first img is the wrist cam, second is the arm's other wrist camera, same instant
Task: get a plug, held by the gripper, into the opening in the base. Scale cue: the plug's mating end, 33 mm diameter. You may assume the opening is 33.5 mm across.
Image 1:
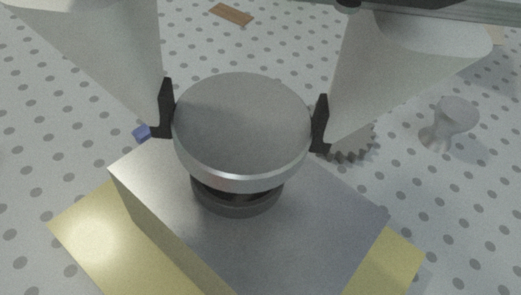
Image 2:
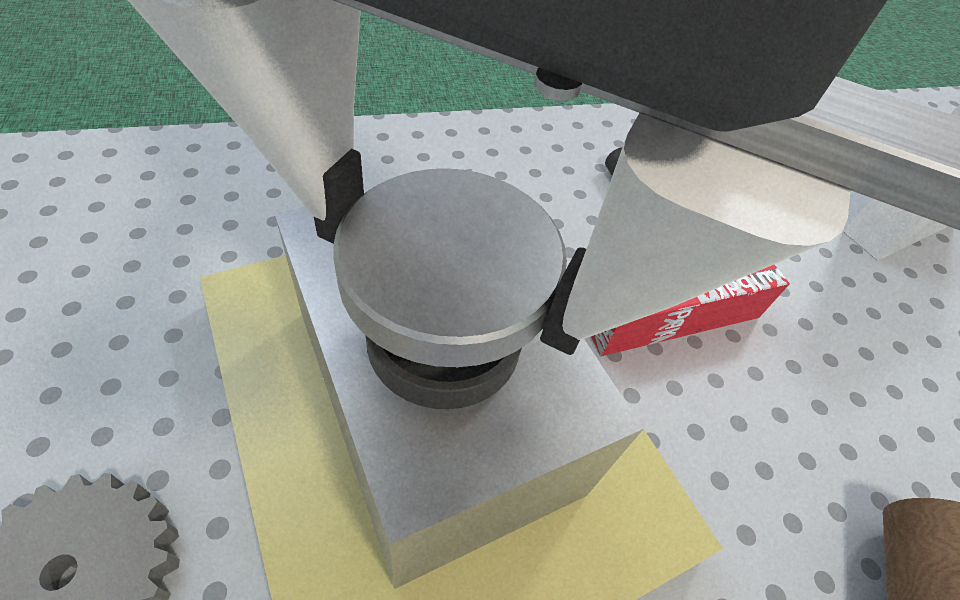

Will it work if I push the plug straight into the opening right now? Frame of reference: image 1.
Yes. It's lined up and straight, so slide it straight in.
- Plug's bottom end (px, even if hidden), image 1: [239, 163]
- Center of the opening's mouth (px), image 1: [238, 163]
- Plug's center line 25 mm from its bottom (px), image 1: [243, 120]
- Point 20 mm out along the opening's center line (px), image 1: [242, 130]
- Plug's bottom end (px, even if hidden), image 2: [445, 318]
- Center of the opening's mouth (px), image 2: [446, 318]
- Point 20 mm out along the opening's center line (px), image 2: [451, 263]
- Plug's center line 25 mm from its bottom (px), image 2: [452, 247]
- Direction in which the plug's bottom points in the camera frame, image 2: [-0.10, 0.60, 0.80]
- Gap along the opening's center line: 0.2 mm
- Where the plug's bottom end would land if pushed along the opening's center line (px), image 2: [445, 318]
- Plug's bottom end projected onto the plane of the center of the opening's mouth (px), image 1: [239, 163]

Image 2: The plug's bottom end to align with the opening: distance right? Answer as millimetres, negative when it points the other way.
0.2

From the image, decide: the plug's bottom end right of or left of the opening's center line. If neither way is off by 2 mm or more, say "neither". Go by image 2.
neither
